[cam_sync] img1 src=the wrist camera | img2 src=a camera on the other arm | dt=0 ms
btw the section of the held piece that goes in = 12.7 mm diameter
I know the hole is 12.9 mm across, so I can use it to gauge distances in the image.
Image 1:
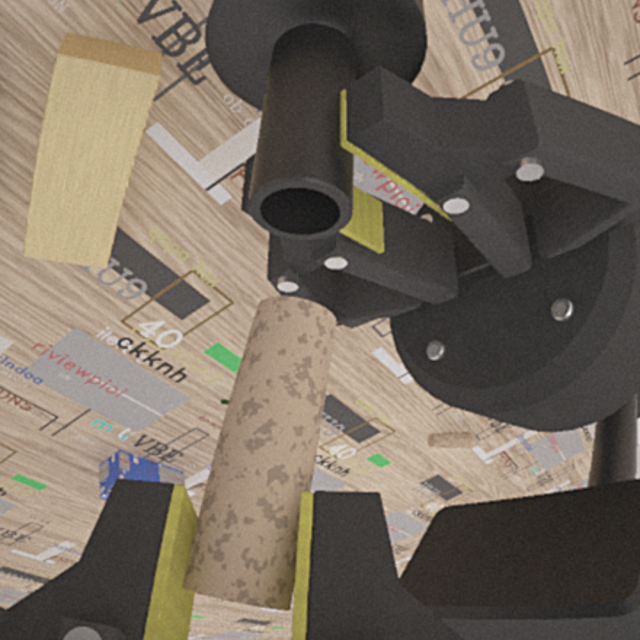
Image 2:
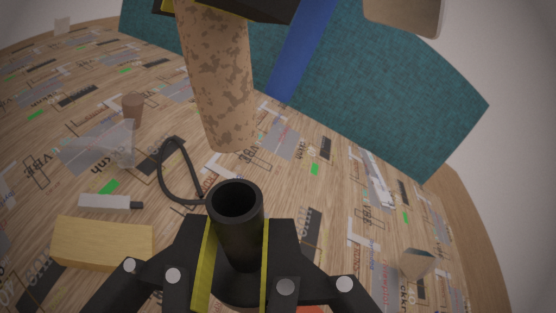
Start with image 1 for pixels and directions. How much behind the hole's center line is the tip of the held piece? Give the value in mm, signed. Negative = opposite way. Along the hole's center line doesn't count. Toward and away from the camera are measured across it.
-3
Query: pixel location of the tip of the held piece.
[296, 316]
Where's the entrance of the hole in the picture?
[300, 212]
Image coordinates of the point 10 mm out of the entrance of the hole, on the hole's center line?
[295, 266]
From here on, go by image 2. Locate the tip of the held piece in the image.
[233, 139]
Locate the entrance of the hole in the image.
[233, 198]
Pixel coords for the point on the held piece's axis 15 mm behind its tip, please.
[220, 74]
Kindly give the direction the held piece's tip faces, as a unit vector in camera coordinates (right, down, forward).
[0.09, 0.82, 0.56]
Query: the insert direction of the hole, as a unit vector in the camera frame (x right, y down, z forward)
[-0.01, 0.76, 0.65]
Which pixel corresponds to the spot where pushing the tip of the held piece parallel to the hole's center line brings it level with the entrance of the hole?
[242, 195]
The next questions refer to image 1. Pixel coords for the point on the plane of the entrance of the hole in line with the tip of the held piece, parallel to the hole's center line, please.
[304, 203]
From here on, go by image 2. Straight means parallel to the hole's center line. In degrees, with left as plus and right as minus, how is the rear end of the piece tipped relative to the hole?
+4°
